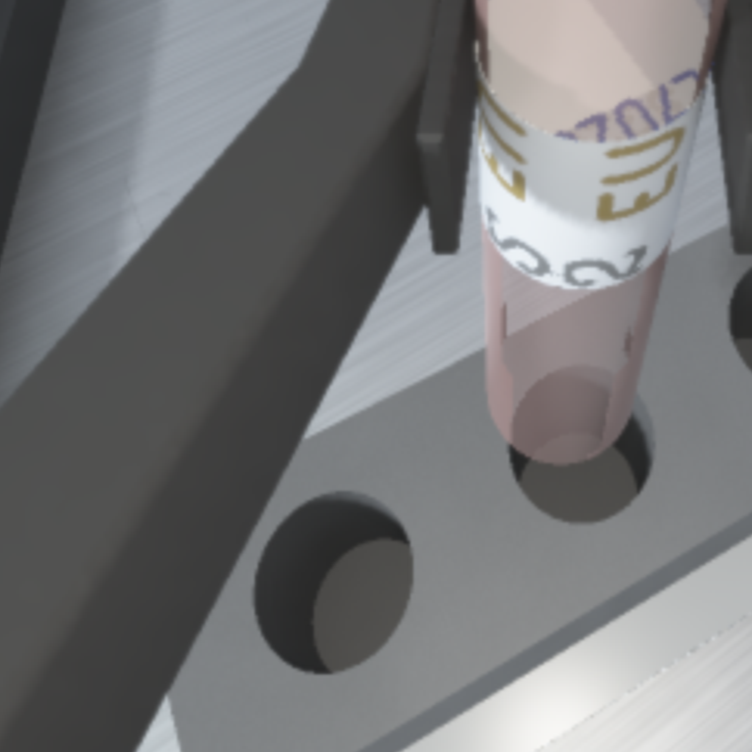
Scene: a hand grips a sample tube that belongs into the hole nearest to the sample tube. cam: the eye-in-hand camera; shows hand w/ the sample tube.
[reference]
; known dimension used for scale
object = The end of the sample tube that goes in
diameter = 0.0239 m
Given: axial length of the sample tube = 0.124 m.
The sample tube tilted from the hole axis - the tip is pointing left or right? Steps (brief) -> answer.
Tip at [560, 388]
50 mm back along its center line: [575, 240]
If it were straight, that would be at [561, 282]
The difference has a component of 13.2 px right
At about 7.86 px/mm, that's 13.2 / 7.86 = 1.7 mm
Its top leans asin(1.7 / 50) = 2° that way, so its tip points left
Final answer: Left
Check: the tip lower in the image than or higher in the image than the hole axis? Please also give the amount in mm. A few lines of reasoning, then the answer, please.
Tip at [560, 388], hole at [581, 441]
Gap along the axis ≈ 27.7 mm
Pushed straight in, it lands at [560, 428]
Its miss has a component of 13.0 px up in the image
Scale that way ≈ 5.92 px/mm
Offset = 13.0 / 5.92 = 2.2 mm
Final answer: Higher, 2.2 mm
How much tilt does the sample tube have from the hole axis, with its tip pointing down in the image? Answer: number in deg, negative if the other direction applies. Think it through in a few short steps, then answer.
Tip at [560, 388]
50 mm back along its center line: [575, 240]
If it were straight, that would be at [561, 282]
The difference has a component of 43.2 px up in the image
At about 7.72 px/mm, that's 43.2 / 7.72 = 5.6 mm
Its top leans asin(5.6 / 50) = 6° that way, so its tip points down in the image
Final answer: 6
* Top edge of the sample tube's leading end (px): [561, 323]
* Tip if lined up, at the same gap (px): [584, 402]
